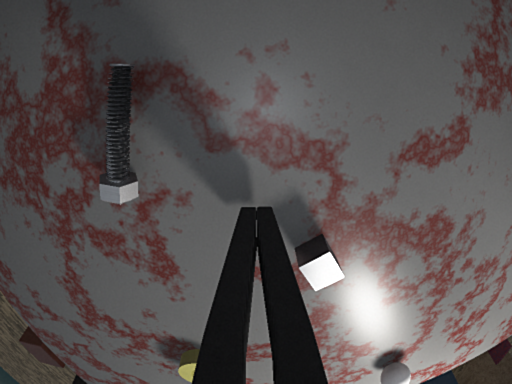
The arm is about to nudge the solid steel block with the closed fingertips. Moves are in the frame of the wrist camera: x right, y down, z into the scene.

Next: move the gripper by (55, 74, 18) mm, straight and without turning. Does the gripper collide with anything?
Yes.

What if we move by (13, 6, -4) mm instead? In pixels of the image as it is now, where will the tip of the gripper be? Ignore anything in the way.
(277, 232)

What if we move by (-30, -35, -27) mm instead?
(200, 160)
